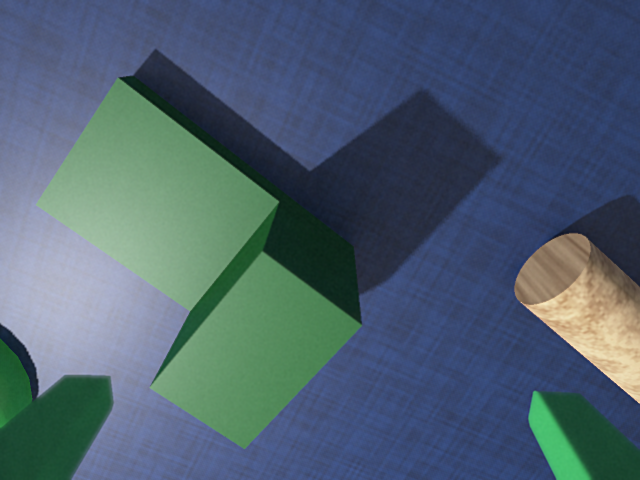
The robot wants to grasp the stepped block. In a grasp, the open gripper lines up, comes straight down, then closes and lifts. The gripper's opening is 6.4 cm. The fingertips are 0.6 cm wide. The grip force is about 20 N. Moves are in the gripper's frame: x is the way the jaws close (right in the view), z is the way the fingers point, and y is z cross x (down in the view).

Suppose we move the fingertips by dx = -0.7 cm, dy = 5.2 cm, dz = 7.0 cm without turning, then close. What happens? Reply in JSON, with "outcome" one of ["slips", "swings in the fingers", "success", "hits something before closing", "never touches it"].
{"outcome": "hits something before closing"}

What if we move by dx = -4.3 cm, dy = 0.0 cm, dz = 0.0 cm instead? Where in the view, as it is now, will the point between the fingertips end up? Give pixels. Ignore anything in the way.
[40, 386]

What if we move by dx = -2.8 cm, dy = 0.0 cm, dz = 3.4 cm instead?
[194, 293]

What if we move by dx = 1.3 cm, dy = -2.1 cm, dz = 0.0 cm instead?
[419, 276]
